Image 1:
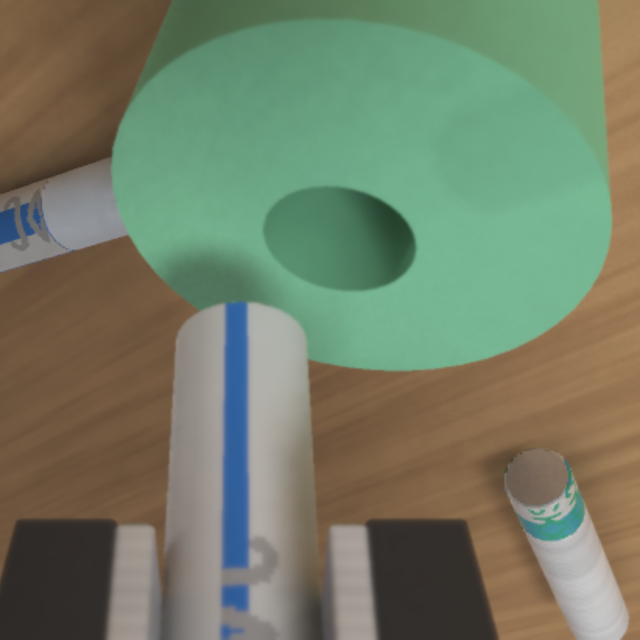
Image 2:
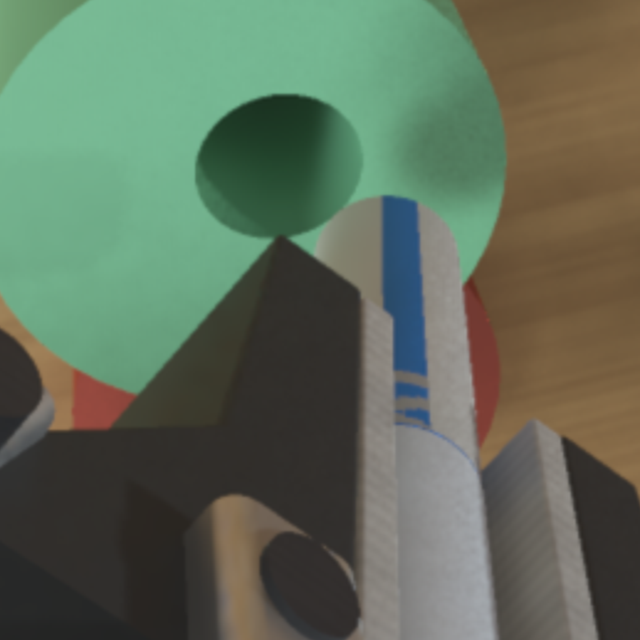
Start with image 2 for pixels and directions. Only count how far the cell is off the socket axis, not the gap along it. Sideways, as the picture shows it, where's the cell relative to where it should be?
Too far right
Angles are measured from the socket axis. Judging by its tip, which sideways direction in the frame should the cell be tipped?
Left
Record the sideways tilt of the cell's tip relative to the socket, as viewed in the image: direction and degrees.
Right, 8°
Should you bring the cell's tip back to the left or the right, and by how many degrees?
The left, 8°
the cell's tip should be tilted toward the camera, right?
yes
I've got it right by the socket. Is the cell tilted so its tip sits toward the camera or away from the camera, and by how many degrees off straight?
Tip away from the camera, 8°
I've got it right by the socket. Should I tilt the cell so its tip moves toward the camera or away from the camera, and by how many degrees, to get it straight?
Tip toward the camera, 8°
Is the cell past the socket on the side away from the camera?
Yes
